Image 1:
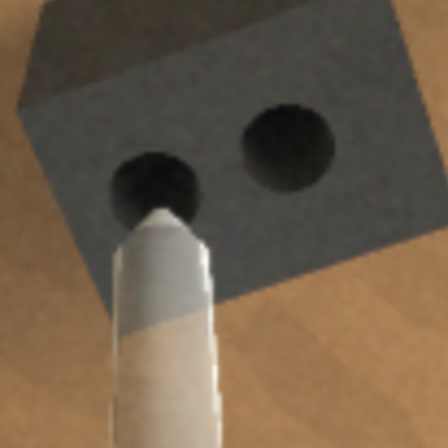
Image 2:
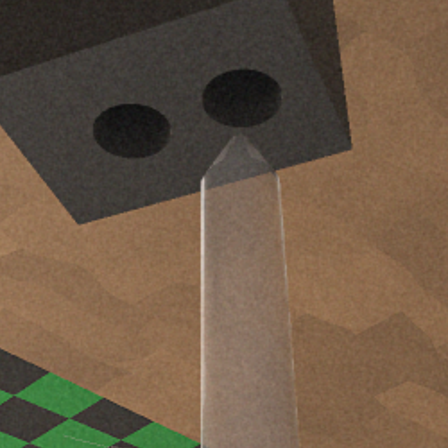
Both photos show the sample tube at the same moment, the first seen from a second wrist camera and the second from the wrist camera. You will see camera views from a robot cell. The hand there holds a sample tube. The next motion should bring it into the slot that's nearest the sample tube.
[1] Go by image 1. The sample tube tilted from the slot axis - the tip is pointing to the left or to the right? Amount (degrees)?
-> 1 deg left
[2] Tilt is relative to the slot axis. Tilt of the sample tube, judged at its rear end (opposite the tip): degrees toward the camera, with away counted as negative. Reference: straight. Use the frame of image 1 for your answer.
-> -8°
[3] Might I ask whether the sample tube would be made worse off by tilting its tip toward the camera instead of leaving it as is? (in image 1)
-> Yes
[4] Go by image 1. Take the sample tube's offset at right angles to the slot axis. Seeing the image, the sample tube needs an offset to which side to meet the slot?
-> The left
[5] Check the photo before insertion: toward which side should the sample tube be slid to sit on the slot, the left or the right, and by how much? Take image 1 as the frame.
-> The left, 1 mm
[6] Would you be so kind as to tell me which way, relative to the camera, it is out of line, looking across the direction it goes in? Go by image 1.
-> Toward the camera
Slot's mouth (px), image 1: [154, 195]
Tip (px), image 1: [160, 217]
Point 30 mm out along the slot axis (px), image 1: [154, 299]
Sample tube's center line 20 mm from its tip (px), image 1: [162, 307]
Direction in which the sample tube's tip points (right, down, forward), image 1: [0.01, -0.57, 0.82]
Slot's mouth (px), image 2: [242, 99]
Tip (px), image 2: [238, 142]
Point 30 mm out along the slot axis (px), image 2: [249, 248]
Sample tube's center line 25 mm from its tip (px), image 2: [243, 256]
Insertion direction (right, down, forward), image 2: [-0.02, -0.79, 0.61]
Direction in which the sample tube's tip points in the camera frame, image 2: [-0.01, -0.70, 0.72]
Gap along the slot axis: 0.9 cm
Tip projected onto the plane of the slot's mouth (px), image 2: [237, 102]
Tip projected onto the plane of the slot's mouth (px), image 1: [160, 190]
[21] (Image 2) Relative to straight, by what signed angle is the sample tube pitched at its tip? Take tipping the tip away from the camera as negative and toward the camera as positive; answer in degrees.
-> -8°
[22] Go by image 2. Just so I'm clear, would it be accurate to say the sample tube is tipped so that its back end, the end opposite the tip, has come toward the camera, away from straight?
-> Yes
